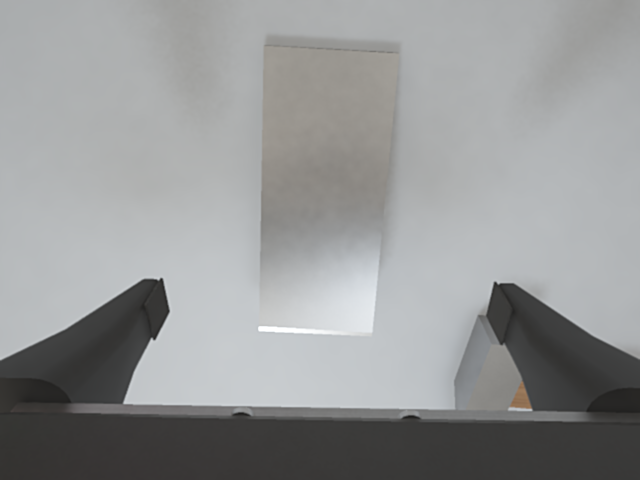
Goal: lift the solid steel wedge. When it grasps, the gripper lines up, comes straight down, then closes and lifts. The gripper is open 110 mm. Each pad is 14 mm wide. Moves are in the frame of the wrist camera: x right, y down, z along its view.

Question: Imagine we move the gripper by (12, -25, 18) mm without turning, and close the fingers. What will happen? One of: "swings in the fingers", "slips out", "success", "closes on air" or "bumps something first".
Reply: closes on air
